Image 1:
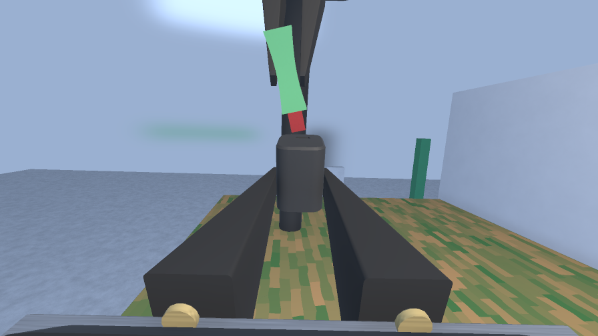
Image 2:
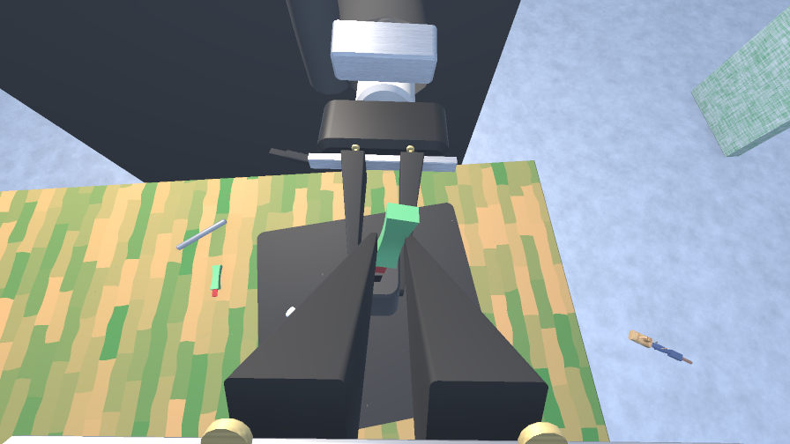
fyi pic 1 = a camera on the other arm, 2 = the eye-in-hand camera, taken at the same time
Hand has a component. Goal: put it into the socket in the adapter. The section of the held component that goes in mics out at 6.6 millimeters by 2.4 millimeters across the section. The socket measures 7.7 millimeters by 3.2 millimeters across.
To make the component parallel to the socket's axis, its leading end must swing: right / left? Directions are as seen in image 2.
right
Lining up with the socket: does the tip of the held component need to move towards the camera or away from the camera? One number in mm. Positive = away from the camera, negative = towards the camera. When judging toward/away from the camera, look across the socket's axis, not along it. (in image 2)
-2.0
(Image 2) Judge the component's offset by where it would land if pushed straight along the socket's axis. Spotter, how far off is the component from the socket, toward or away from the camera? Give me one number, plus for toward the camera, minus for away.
-2.0 mm
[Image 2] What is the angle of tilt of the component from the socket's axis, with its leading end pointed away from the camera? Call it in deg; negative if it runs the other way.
-3.7
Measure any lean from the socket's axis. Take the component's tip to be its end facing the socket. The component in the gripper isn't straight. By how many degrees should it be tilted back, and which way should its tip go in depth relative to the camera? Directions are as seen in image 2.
3.7°, tip away from the camera
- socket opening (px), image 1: (302, 137)
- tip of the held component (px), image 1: (298, 130)
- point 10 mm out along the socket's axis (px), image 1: (303, 116)
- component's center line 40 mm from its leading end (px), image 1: (279, 35)
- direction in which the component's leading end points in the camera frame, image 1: [0.19, 0.89, 0.41]
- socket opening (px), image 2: (374, 278)
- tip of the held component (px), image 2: (378, 270)
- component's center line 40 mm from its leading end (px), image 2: (401, 216)
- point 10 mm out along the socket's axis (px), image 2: (373, 269)
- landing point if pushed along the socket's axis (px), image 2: (379, 273)
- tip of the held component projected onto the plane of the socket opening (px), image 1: (298, 138)
